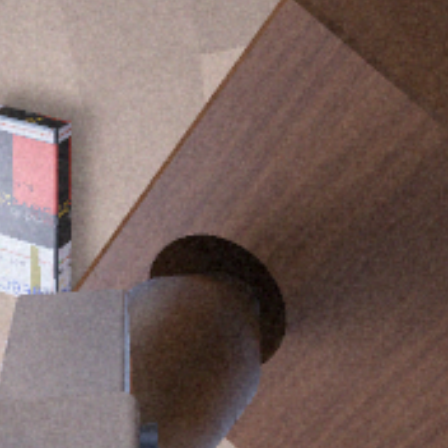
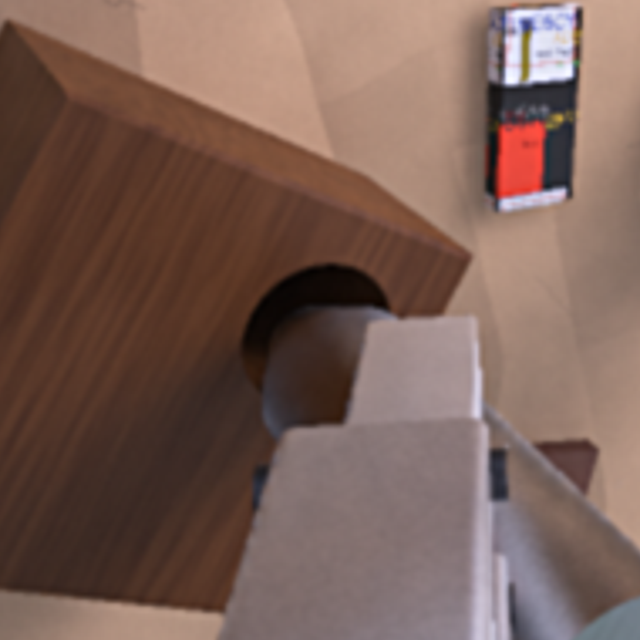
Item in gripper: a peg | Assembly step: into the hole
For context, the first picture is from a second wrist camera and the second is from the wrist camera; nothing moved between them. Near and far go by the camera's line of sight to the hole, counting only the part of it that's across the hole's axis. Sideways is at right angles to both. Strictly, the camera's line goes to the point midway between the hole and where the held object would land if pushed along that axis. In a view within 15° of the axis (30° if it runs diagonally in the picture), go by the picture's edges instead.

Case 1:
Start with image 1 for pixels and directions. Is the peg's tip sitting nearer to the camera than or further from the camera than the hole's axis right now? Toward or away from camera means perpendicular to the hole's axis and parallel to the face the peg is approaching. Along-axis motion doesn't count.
Nearer

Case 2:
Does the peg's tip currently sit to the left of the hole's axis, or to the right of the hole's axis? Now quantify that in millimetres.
1.6 mm right
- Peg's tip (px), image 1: [226, 306]
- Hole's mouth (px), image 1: [215, 304]
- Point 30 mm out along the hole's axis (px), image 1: [128, 401]
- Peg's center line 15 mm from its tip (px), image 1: [186, 350]
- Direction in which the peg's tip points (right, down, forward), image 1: [0.39, -0.35, 0.85]
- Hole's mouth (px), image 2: [318, 335]
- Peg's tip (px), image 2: [307, 341]
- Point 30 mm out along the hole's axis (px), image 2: [396, 421]
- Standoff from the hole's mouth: 0.2 mm
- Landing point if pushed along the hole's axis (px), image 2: [306, 340]
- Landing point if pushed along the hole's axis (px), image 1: [226, 305]
